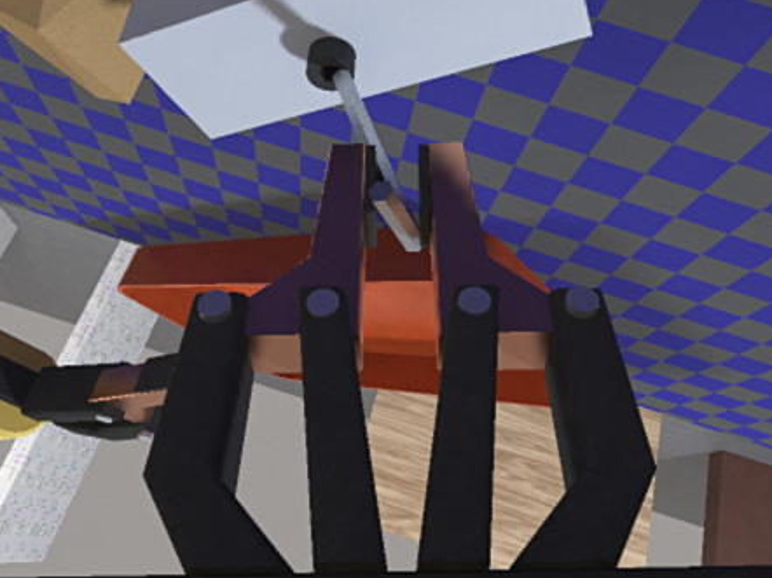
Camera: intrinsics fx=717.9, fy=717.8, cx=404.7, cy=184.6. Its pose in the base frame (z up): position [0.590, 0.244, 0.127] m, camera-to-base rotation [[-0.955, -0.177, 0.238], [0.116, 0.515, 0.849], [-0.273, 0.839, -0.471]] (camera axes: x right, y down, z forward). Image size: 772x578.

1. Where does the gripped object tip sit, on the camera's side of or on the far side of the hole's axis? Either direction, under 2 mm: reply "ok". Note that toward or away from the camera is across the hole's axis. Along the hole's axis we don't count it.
ok
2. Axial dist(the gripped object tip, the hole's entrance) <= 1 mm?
yes
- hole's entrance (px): (330, 74)
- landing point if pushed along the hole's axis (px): (341, 73)
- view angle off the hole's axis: 46°
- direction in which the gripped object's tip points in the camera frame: [-0.33, -0.73, 0.60]
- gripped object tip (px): (341, 75)
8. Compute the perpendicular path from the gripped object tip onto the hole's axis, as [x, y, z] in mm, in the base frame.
[2.4, 0.1, 0.7]
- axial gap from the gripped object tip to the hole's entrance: 1 mm
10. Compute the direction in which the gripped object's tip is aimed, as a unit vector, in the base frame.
[0.59, 0.10, -0.80]
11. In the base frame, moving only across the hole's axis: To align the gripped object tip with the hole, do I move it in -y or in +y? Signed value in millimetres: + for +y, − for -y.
0
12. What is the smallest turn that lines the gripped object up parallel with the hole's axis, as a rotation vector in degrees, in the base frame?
[-2, 20, 1]
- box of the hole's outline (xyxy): [318, 66, 341, 82]
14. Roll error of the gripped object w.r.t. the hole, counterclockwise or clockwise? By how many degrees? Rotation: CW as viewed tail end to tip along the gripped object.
Hard to tell from this view: probably between 13° clockwise and 17° counterclockwise. A closer look or another angle would help.
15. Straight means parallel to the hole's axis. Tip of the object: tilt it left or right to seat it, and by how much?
Right by 19°
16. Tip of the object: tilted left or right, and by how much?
Left by 19°
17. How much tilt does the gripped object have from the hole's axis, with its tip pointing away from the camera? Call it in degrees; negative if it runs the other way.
+7
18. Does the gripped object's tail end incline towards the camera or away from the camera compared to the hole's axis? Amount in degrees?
7° towards
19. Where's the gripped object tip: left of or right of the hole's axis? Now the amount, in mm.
2 mm right
